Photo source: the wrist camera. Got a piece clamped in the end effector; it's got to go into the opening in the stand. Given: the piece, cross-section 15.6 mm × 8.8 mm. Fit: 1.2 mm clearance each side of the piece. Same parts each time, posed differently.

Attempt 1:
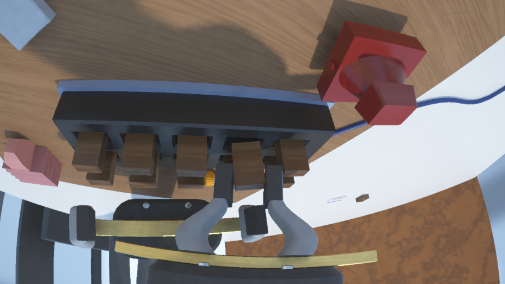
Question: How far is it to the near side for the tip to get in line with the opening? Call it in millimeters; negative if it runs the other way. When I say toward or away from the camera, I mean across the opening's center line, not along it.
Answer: 1.0
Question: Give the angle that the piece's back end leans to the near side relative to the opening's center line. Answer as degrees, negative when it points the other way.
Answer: 2
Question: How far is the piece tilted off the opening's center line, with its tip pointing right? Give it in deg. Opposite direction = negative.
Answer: 0
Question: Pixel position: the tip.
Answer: (245, 145)
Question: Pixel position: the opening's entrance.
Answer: (242, 144)

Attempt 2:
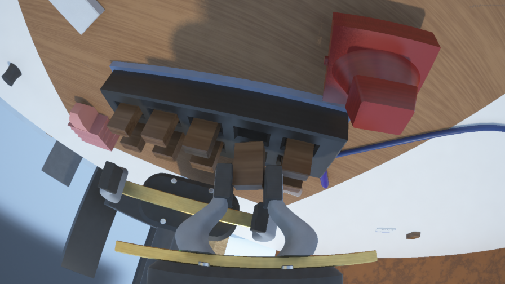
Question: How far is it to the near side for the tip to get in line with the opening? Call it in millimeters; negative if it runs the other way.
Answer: -1.7
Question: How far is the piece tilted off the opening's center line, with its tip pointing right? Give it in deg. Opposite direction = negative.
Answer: -12
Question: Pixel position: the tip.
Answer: (250, 145)
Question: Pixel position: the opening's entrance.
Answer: (251, 136)

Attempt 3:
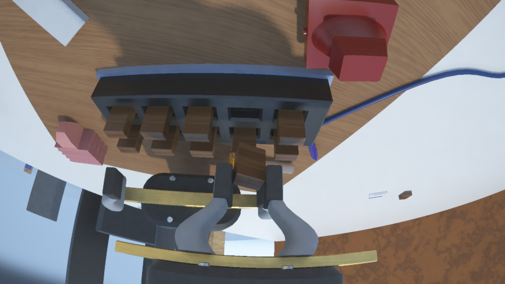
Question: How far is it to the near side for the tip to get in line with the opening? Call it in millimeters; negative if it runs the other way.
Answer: 2.2
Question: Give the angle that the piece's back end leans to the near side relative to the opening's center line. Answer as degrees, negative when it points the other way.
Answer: 21
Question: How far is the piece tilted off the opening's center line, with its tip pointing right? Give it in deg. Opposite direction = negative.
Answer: 1
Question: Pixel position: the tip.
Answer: (250, 150)
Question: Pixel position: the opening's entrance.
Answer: (245, 115)

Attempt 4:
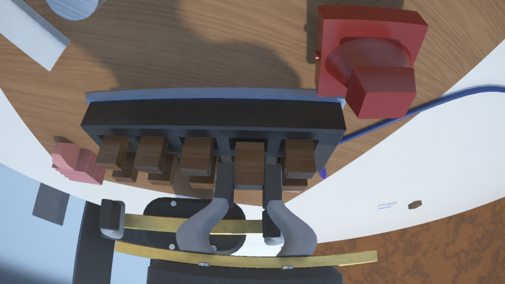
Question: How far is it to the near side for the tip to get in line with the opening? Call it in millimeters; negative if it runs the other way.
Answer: -0.2
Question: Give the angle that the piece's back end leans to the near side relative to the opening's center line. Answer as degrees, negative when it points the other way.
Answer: 0
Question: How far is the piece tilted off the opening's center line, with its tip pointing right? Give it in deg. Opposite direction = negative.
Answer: 0
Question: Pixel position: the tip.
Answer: (250, 145)
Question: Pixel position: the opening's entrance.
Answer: (248, 145)

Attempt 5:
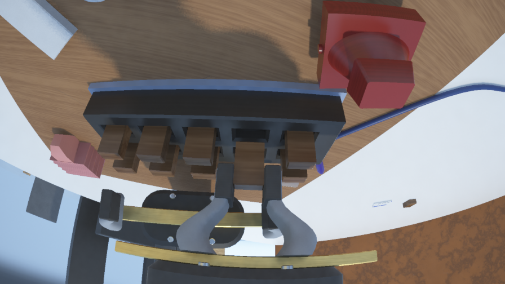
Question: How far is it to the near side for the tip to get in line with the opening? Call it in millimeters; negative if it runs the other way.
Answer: 0.0
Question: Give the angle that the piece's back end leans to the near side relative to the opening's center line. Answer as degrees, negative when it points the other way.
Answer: 0
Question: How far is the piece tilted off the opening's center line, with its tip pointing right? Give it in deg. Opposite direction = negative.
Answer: 0
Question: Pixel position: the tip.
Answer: (250, 145)
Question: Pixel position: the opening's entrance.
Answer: (250, 135)

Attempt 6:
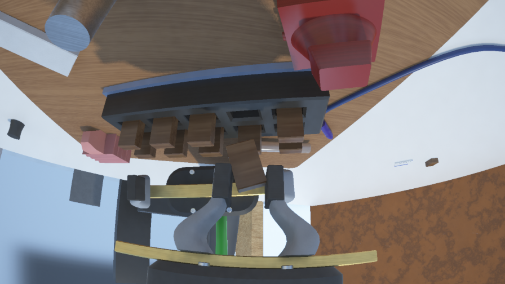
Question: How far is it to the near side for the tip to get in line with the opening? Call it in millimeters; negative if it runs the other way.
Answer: -11.8
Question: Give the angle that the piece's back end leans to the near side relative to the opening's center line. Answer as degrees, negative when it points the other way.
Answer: 4
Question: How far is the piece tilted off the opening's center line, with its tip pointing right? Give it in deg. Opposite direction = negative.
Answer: -16
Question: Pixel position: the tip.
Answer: (239, 145)
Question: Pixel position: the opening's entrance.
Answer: (244, 116)
